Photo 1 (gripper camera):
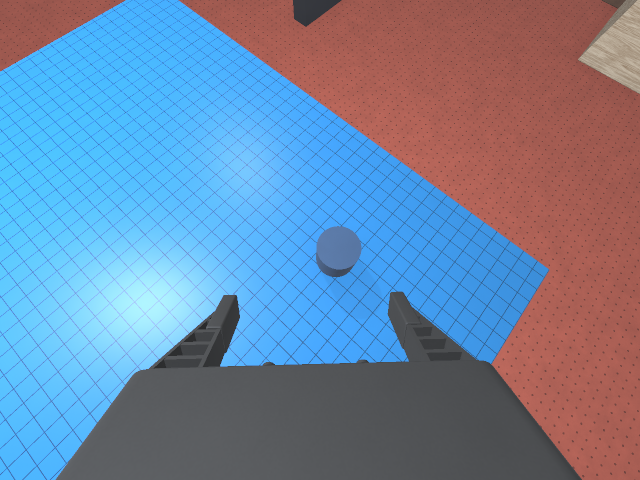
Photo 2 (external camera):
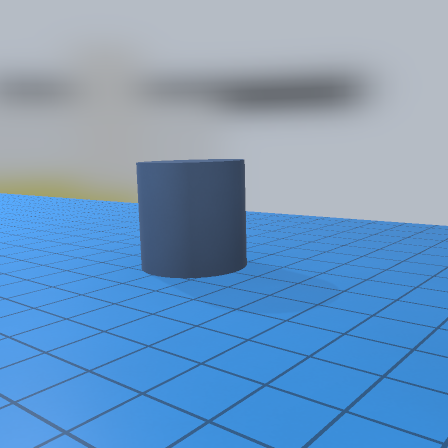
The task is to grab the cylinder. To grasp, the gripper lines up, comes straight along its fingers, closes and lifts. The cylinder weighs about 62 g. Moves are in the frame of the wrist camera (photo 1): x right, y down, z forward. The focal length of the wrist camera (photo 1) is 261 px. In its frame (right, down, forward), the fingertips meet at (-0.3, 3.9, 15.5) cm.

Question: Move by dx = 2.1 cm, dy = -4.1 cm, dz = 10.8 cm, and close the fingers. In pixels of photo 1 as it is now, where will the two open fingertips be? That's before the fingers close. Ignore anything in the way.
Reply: (292, 238) and (380, 237)

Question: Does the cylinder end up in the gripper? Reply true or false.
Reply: true

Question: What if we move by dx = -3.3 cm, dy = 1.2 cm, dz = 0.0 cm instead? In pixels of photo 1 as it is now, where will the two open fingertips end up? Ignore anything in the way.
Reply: (182, 326) and (333, 323)

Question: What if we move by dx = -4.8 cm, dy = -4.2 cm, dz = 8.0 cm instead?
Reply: (213, 236) and (312, 235)

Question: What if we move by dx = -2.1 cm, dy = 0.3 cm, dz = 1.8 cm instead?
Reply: (214, 304) and (349, 301)

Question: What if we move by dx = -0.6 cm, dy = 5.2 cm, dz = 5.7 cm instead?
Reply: (252, 352) and (362, 349)

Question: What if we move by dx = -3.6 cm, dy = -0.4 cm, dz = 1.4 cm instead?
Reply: (189, 294) and (327, 291)

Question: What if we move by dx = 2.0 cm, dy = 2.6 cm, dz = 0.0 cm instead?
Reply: (273, 350) and (422, 346)

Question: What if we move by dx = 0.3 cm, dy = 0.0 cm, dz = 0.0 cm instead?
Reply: (244, 306) and (394, 303)

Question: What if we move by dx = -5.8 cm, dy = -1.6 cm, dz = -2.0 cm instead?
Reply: (113, 285) and (287, 282)
